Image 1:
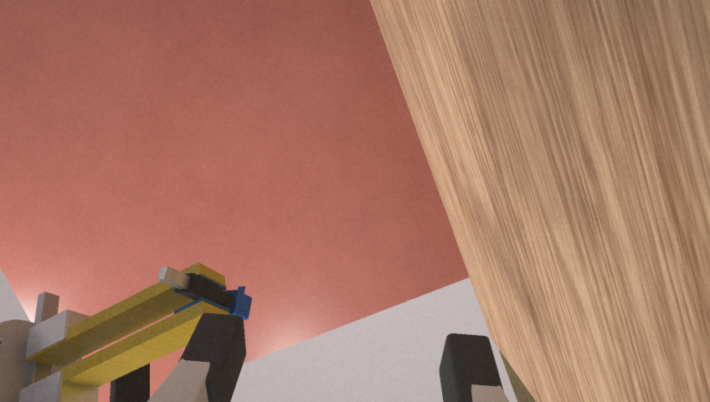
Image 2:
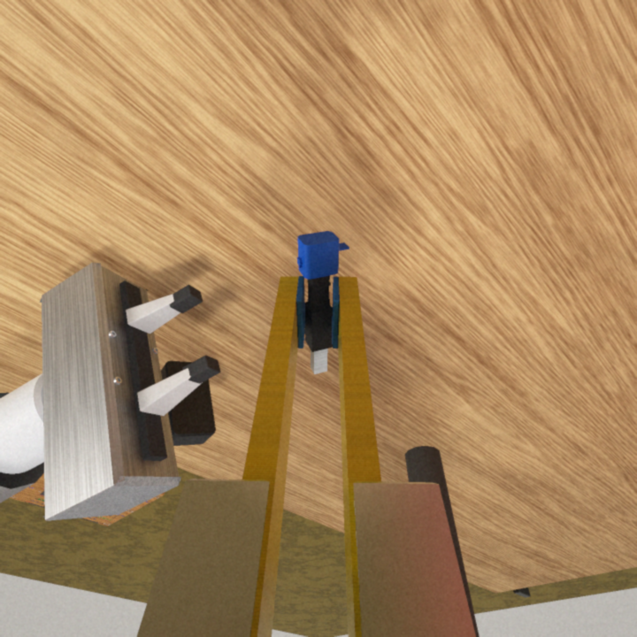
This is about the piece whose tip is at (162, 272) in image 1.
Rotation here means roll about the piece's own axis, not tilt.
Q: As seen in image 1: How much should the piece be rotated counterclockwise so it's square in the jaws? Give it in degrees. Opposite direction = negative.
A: 22
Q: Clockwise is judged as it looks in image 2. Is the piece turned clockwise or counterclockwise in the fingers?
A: counterclockwise
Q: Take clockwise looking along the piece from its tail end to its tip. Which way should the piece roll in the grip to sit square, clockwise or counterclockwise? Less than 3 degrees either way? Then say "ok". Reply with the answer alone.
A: clockwise
